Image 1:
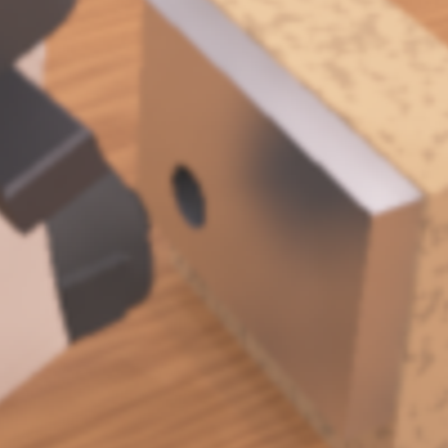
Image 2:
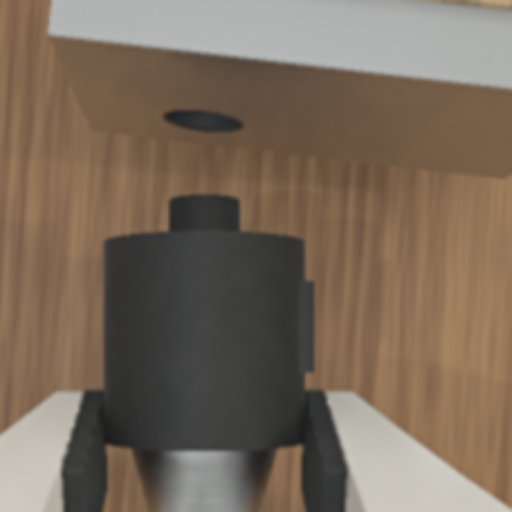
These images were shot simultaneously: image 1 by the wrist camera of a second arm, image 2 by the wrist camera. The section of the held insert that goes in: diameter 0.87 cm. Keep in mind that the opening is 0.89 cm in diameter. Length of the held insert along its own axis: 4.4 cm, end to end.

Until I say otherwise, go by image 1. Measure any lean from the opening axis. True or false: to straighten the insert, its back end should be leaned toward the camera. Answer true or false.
false
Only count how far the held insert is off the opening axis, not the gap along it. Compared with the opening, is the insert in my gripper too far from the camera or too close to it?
It's too close to the camera.
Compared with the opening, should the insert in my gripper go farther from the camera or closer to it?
It should go farther from the camera.
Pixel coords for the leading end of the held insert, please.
(133, 212)
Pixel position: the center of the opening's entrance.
(188, 196)
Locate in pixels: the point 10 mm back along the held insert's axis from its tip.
(74, 238)
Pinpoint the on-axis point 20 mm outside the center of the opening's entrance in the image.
(62, 235)
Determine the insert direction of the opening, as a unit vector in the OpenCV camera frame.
[0.90, -0.24, 0.35]
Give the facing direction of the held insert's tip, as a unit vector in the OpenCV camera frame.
[0.85, -0.32, 0.42]
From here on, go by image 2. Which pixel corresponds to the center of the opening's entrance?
(203, 121)
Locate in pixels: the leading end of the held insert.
(204, 199)
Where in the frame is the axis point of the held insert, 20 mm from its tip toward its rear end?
(204, 367)
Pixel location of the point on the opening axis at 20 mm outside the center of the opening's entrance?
(183, 285)
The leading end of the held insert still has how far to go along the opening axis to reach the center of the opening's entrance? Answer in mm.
9.6 mm
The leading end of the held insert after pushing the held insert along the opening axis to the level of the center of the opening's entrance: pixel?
(213, 119)
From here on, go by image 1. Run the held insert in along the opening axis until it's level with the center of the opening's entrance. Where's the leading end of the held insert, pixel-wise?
(193, 193)
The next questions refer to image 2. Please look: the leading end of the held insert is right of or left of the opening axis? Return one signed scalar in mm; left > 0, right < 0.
-1.2
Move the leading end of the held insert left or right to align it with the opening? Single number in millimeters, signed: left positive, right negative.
+1.2
